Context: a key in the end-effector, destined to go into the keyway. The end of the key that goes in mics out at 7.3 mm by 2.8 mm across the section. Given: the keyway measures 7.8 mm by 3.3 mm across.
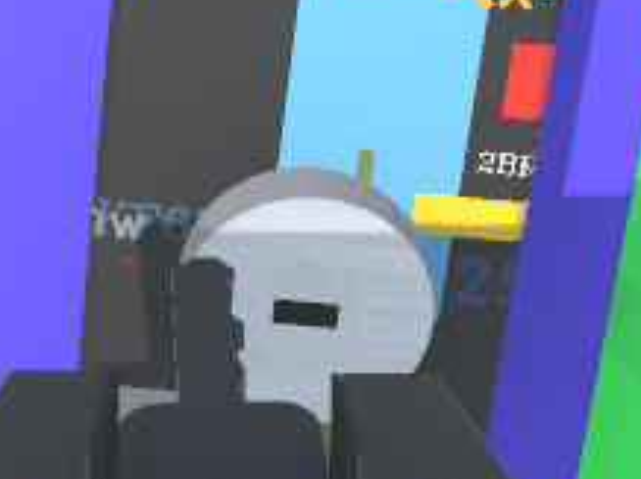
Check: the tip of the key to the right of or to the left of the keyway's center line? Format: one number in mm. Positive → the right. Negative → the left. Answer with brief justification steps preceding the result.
Tip at (204, 267), keyway at (305, 313)
Gap along the axis ≈ 8.2 mm
Pushed straight in, it lands at (205, 232)
Its miss has a component of 96.6 px to the left
Scale that way ≈ 8.55 px/mm
Offset = 96.6 / 8.55 = 11.3 mm
Answer: -11.3
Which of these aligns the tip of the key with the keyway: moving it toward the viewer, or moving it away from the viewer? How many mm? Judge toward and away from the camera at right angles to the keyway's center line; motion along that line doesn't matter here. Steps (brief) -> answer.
Tip at (204, 267), keyway at (305, 313)
Gap along the axis ≈ 8.2 mm
Pushed straight in, it lands at (205, 232)
Its miss has a component of 85.4 px toward the viewer
Scale that way ≈ 7.62 px/mm
Offset = 85.4 / 7.62 = 11.2 mm
Answer: 11.2 mm away
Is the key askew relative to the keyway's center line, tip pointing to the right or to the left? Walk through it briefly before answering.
Tip at (204, 267)
30 mm back along its center line: (217, 423)
If it were straight, that would be at (202, 425)
The difference has a component of 14.9 px to the right
At about 10.6 px/mm, that's 14.9 / 10.6 = 1.4 mm
Its back end leans asin(1.4 / 30) = 3° that way, so its tip points to the left
Answer: left
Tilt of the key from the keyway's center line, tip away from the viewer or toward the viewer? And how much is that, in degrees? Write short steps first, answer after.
If it were straight, the key would be seen about 29° from end-on
It's seen about 29° from end-on
Its back end leans 29 - 29 = 0°
Answer: 0°
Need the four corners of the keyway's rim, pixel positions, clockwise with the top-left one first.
(274, 298), (340, 304), (336, 328), (271, 322)
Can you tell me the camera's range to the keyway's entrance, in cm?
20.4 cm
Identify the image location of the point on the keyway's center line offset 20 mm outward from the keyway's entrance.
(315, 411)
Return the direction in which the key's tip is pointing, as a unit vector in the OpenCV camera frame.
[-0.04, -0.29, 0.96]
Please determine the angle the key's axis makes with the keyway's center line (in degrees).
3
